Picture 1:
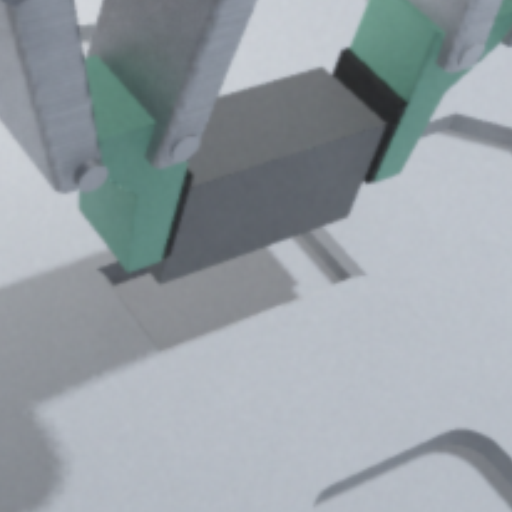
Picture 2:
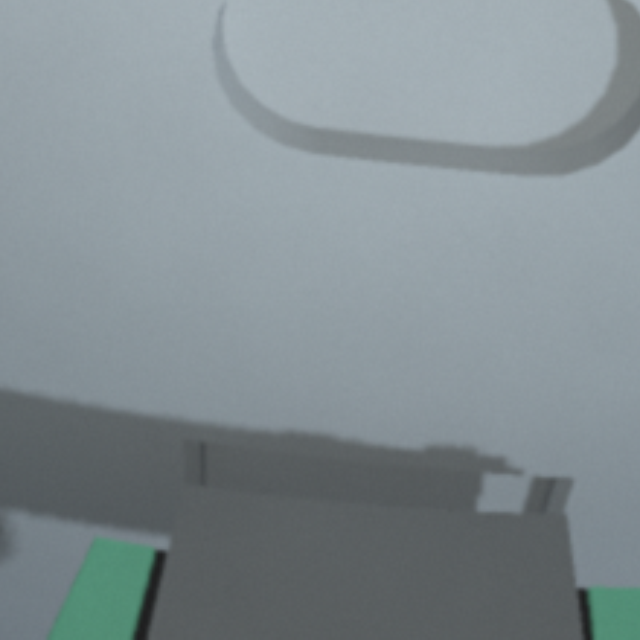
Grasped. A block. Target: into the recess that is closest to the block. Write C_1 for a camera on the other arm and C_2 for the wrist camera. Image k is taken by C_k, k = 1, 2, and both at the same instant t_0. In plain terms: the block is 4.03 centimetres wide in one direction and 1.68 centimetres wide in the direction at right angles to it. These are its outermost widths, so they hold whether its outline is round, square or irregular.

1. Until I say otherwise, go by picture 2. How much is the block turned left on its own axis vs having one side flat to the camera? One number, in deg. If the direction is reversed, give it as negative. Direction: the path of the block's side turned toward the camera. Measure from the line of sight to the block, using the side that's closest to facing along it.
-3
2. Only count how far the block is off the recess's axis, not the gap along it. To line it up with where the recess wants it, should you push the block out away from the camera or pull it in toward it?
Push out
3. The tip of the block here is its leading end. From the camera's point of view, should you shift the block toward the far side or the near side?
The far side
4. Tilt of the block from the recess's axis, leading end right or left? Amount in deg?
1° left
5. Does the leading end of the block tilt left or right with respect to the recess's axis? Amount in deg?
1° left
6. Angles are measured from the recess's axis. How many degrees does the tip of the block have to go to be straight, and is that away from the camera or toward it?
2°, toward the camera
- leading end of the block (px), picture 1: [228, 218]
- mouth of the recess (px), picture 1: [233, 271]
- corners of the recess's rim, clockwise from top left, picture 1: [109, 272], [296, 206], [354, 271], [163, 344]
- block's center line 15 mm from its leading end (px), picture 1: [249, 152]
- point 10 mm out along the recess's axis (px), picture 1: [247, 232]
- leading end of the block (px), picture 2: [369, 551]
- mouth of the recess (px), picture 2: [371, 518]
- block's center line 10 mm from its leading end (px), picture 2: [366, 623]
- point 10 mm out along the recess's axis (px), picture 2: [366, 585]
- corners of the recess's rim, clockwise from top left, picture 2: [197, 449], [558, 486], [529, 570], [200, 537]
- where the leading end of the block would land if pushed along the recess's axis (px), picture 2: [374, 492]
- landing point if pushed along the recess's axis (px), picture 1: [217, 252]
